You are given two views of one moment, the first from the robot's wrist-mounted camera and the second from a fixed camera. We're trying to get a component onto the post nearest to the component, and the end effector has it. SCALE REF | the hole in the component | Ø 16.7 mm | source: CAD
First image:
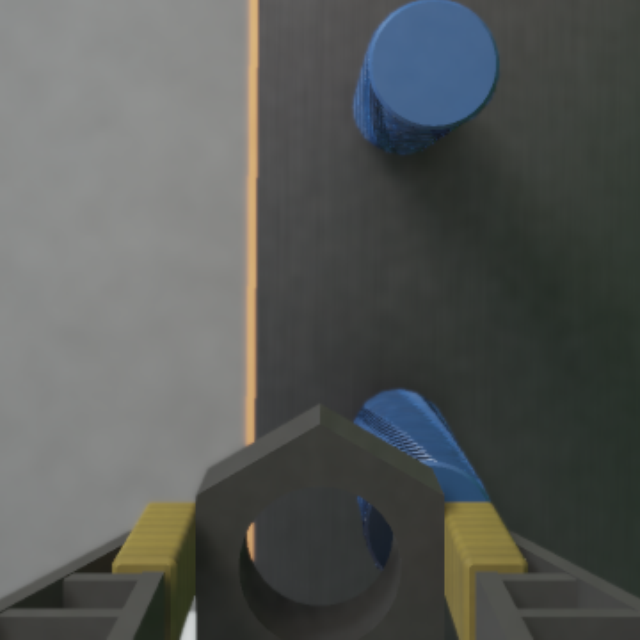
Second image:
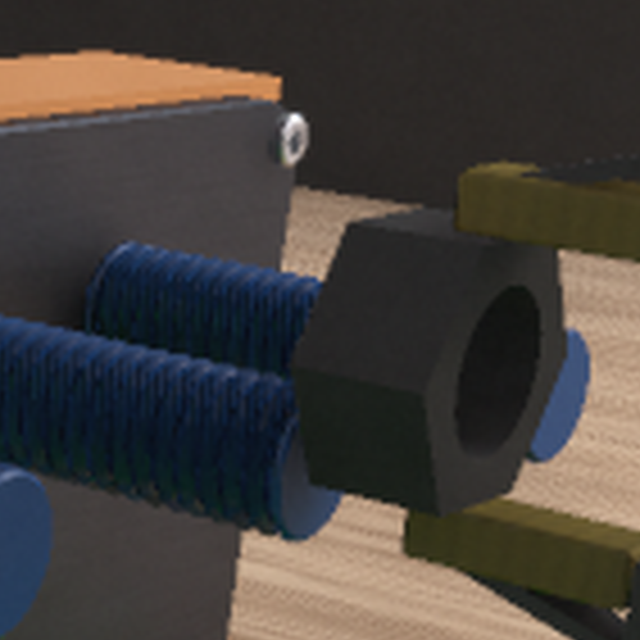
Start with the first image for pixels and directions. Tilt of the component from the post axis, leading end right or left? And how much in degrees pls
0.0°

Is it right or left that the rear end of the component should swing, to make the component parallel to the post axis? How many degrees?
0.0°

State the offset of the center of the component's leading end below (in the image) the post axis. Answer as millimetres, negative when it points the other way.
0

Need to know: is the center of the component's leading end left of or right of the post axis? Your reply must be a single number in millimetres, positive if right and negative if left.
-13

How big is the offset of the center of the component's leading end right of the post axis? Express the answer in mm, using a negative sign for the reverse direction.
-13
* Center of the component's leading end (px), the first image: [320, 532]
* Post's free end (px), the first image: [430, 527]
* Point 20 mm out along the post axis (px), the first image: [448, 580]
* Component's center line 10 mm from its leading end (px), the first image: [320, 557]
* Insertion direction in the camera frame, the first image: [0.00, 0.00, 1.00]
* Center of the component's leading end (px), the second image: [364, 345]
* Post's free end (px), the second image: [319, 467]
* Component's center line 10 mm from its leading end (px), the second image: [462, 365]
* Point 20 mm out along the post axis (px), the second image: [512, 514]
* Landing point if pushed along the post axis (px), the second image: [338, 339]
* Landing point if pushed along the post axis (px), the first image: [320, 526]

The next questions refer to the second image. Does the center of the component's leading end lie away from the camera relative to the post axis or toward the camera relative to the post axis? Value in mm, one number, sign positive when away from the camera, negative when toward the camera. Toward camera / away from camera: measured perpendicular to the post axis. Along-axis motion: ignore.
-3

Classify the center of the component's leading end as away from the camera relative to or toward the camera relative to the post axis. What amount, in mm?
Toward, 3 mm
